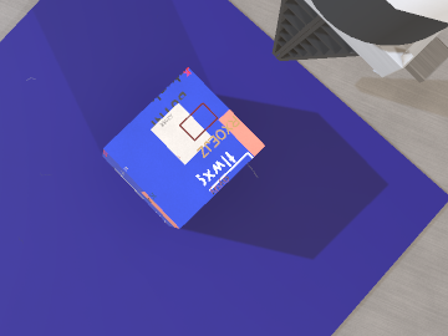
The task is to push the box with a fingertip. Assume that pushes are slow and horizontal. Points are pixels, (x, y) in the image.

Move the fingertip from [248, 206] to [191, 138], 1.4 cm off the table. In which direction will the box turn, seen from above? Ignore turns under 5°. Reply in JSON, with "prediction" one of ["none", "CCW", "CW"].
{"prediction": "CCW"}
